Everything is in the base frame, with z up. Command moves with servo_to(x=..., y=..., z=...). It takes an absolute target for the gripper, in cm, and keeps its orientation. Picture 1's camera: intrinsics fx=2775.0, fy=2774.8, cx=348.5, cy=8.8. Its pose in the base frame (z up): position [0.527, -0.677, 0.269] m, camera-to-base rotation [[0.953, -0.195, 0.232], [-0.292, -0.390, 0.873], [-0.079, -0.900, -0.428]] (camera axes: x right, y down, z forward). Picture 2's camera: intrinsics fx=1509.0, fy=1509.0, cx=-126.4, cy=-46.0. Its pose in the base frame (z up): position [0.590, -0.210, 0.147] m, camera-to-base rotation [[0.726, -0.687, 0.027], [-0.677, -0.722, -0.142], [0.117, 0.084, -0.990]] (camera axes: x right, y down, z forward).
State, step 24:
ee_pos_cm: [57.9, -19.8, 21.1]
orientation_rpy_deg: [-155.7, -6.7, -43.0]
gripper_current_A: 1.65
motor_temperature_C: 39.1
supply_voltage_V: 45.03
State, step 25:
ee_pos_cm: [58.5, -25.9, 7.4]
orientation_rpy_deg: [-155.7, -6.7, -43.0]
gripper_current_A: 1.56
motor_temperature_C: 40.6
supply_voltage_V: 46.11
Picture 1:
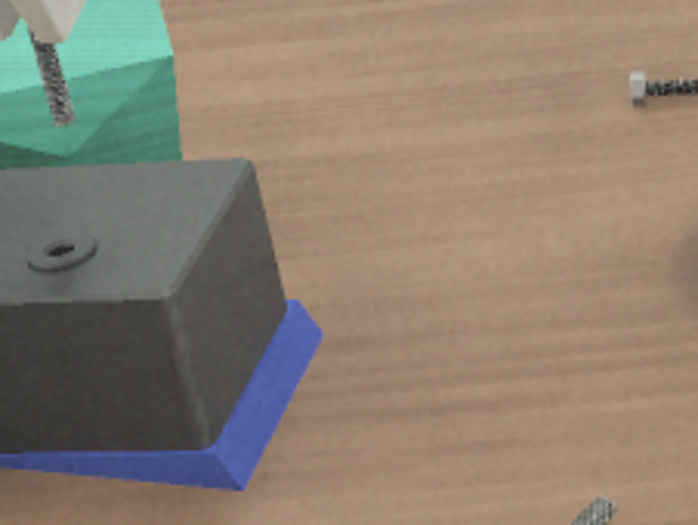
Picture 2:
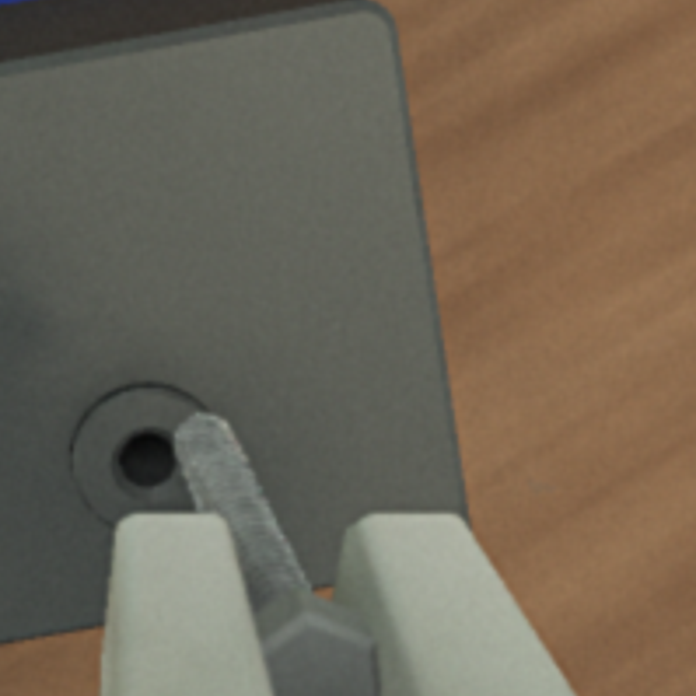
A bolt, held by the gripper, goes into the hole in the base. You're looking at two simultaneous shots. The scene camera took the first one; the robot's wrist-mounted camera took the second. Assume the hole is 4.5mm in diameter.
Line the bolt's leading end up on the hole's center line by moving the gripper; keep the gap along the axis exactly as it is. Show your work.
Now at [58.5, -25.9, 7.4]
Move by [-0.7, -0.8, 0.0]
x: 58.5 - 0.7 = 57.8
y: -25.9 - 0.8 = -26.7
z: 7.4 + 0.0 = 7.4
Answer: servo_to(x=57.8, y=-26.7, z=7.4)

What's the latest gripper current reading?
1.56 A

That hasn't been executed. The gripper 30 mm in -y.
servo_to(x=58.5, y=-28.9, z=7.4)

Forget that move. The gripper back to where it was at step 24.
servo_to(x=57.9, y=-19.8, z=21.1)
